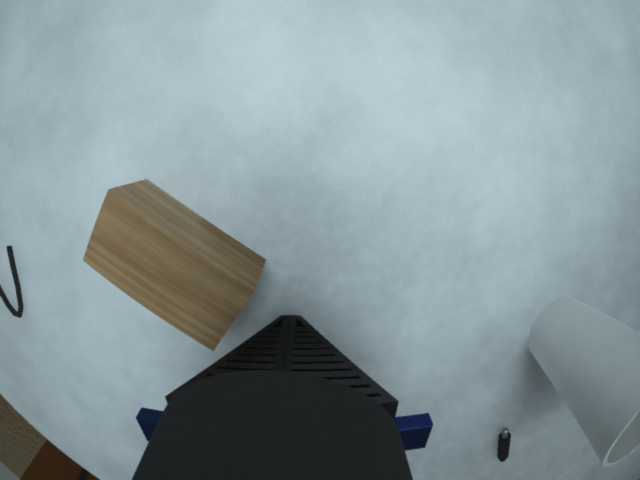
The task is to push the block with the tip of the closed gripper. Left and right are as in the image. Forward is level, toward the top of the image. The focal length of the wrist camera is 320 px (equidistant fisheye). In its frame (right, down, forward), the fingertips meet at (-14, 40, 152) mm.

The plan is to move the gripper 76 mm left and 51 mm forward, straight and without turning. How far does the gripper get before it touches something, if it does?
About 9 mm
